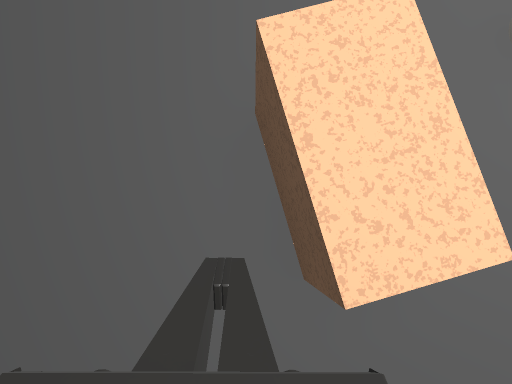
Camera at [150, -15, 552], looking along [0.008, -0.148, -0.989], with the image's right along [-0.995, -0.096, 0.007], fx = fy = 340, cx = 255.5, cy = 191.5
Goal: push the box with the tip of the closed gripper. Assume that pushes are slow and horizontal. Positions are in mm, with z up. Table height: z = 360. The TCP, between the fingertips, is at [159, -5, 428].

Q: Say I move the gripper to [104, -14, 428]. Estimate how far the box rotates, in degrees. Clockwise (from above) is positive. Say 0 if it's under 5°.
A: -25

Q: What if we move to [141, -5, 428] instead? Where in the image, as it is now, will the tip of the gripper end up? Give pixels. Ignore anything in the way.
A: [278, 273]

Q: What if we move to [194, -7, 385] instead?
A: [161, 252]

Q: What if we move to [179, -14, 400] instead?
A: [188, 238]

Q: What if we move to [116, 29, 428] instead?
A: [341, 382]

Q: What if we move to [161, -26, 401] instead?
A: [231, 215]

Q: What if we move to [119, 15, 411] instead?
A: [324, 326]

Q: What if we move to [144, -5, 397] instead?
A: [265, 267]

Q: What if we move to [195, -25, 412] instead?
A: [147, 207]
